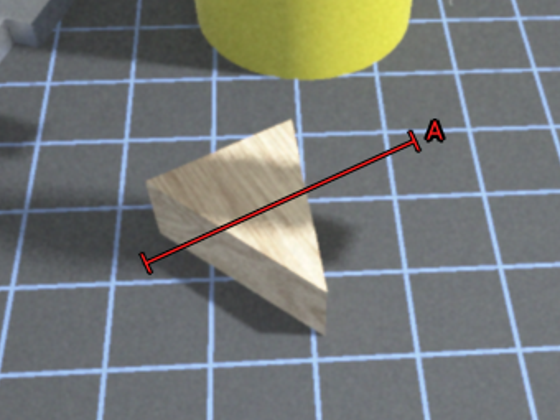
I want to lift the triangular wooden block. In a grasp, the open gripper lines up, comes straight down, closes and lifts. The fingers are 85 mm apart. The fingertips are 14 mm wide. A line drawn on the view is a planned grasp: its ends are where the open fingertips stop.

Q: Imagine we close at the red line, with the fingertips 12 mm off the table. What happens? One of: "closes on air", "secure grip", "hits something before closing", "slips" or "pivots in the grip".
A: secure grip
